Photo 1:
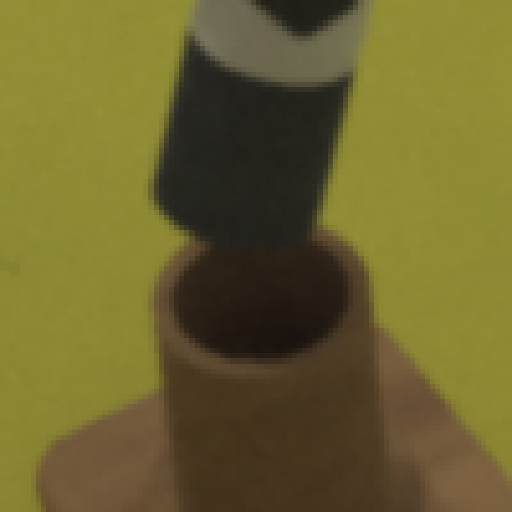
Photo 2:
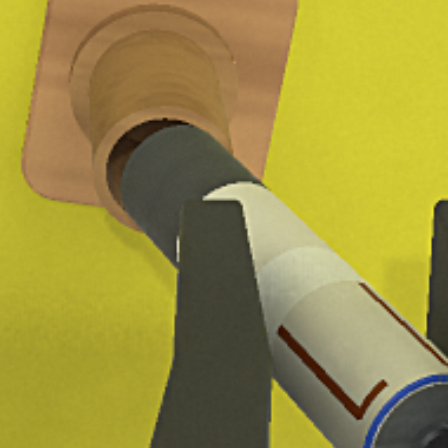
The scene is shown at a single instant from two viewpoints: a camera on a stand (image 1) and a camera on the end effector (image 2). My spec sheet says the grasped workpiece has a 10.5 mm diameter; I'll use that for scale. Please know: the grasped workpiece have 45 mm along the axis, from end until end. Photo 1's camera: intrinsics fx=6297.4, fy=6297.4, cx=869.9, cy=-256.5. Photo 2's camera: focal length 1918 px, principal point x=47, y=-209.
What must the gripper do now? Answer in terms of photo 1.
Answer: Swing the grasped workpiece's rear end 17° to the left and 13° nearer to the camera, pivoting on its tip. Move the grasped workpiece 1.1 mm to the right and 2.2 mm nearer to the camera. Then push it straight in.
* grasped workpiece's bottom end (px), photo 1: x=233, y=208
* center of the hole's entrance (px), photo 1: x=261, y=295
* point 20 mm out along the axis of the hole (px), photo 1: x=235, y=65
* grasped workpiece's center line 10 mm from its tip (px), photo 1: x=266, y=71
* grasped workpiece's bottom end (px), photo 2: x=171, y=176
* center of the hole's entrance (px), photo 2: x=164, y=171
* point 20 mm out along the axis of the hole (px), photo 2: x=178, y=282
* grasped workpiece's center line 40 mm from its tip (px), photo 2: x=400, y=413
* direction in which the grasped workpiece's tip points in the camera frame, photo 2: [-0.36, -0.25, 0.90]
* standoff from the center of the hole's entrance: 5.6 mm
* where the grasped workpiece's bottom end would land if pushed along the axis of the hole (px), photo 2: x=167, y=148
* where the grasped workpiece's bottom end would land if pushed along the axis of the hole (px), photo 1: x=240, y=272
